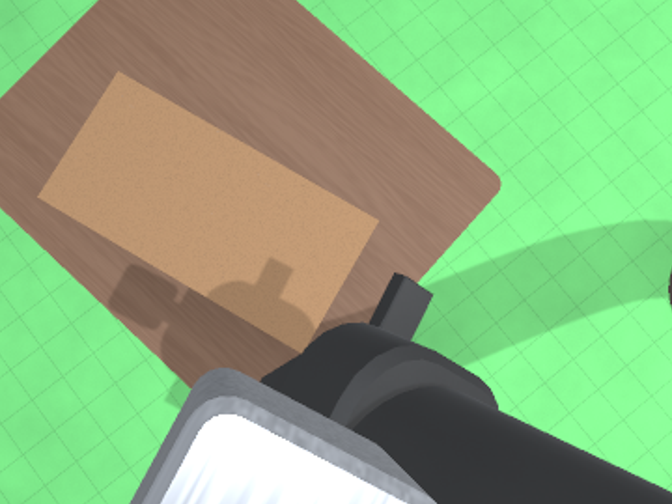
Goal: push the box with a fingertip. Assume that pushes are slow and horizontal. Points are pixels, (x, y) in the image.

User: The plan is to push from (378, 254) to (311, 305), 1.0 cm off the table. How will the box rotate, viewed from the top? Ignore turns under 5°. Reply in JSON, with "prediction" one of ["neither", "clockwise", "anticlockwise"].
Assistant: {"prediction": "clockwise"}
